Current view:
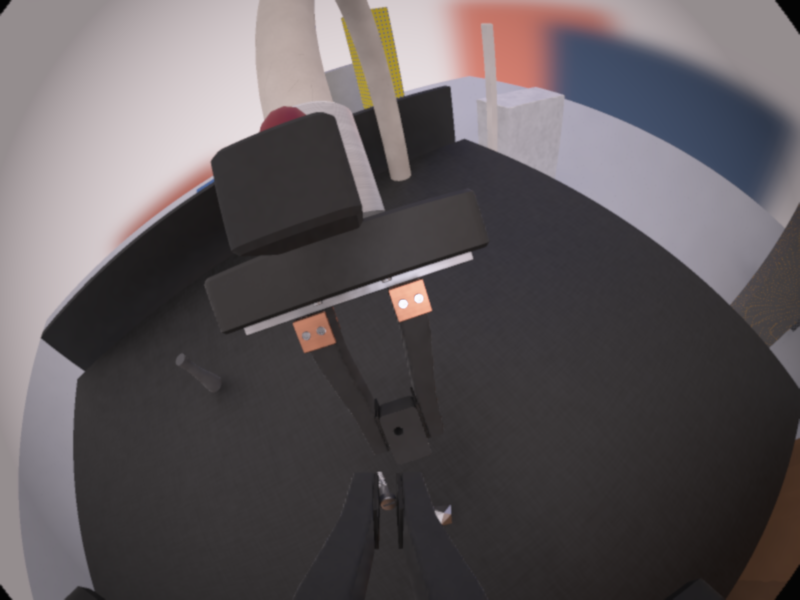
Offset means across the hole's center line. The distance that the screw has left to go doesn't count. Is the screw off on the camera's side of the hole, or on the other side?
the other side
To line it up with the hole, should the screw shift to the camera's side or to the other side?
the camera's side
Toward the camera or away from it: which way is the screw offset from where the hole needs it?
Away
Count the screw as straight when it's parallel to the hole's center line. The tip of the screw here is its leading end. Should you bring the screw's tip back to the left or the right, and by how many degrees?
The right, 10°
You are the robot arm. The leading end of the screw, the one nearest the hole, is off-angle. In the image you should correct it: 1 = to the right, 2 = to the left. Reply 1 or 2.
1
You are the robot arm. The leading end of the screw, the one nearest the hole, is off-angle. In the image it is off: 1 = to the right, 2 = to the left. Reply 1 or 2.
2
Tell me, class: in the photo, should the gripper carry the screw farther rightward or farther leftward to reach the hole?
It should carry it farther rightward.
